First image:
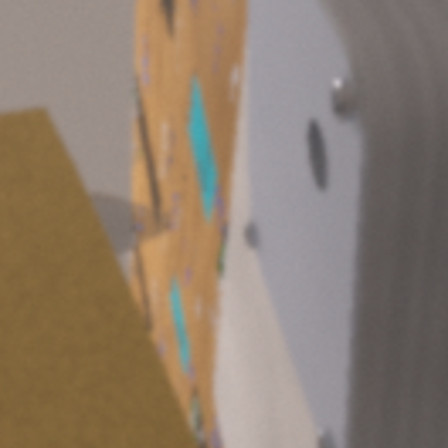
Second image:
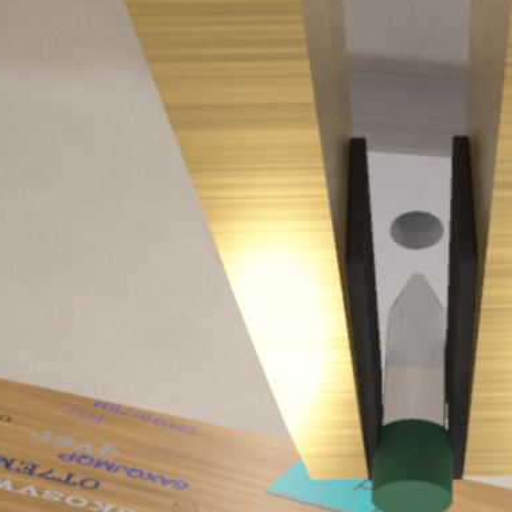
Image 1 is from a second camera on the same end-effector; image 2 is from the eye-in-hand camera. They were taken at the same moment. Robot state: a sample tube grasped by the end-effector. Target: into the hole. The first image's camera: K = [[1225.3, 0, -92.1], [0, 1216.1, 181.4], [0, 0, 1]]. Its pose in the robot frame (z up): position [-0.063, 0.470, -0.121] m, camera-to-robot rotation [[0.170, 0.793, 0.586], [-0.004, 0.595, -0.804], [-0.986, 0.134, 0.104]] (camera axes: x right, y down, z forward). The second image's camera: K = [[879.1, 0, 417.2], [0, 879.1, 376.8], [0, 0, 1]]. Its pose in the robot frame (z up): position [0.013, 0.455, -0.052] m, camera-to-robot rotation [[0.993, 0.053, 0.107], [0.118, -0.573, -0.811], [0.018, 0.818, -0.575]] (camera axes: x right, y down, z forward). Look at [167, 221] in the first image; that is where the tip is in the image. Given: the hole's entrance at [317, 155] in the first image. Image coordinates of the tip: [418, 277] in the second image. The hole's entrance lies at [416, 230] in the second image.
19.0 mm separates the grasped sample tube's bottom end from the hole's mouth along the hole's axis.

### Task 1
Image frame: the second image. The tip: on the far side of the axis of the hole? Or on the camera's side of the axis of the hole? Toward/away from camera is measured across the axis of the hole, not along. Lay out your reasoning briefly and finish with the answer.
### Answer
The second image: tip at [418, 277], hole at [416, 230]
The first image: tip at [167, 221], hole at [317, 155]
Let g be the gap along the axis, d the offset away from the second image's camera, and s the offset to the right in the second image
s ≈ 0.0 mm
In the second image it looks 6.5 mm out along the axis: 0.71 g + 0.7 d = 6.5
In the first image it looks 16.7 mm out along the axis: 0.98 g + 0.19 d + 0.11 s = 16.7
Solving: g = 19.0 mm, d = -10.0 mm
Final answer: camera's side
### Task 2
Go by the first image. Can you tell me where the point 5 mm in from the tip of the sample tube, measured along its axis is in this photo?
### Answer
[122, 225]
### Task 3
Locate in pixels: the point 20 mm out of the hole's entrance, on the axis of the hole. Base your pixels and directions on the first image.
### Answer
[145, 178]
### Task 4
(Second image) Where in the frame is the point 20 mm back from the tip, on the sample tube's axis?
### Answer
[414, 395]
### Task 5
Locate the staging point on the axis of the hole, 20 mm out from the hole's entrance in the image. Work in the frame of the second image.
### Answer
[419, 327]
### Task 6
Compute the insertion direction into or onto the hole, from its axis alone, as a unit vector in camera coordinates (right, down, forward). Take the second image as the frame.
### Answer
[-0.02, -0.82, 0.58]
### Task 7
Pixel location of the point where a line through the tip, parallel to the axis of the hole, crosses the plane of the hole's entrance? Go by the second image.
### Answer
[415, 183]
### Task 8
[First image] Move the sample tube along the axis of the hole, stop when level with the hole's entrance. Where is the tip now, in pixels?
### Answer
[342, 198]
